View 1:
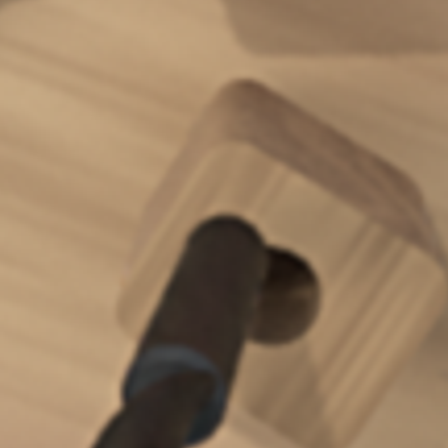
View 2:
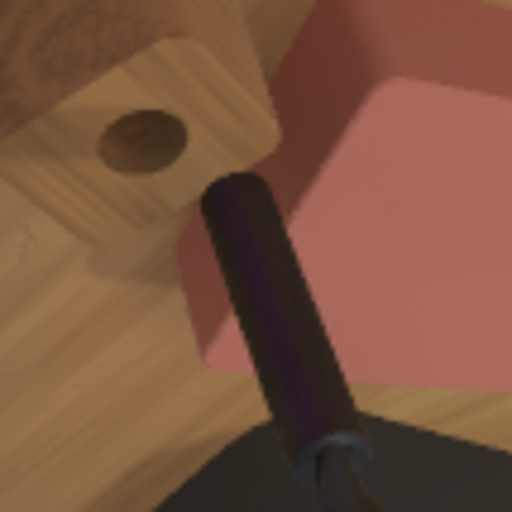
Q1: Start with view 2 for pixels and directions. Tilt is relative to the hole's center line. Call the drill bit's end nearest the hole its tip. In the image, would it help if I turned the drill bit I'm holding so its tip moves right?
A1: Yes

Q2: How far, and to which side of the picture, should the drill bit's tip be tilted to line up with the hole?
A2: 2.4° to the right

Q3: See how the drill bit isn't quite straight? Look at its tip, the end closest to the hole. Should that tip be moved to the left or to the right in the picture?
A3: Right

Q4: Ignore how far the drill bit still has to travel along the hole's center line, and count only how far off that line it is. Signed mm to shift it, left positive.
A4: 8 mm

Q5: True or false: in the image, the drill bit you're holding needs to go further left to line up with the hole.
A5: True

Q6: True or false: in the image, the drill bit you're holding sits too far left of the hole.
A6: False

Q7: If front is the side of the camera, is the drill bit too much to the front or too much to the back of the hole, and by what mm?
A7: Too much to the back, 1 mm.

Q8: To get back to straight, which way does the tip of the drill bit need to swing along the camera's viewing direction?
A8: Toward the camera

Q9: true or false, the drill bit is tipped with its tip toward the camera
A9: false

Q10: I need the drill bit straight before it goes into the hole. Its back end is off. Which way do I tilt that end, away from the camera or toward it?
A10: Away from the camera.
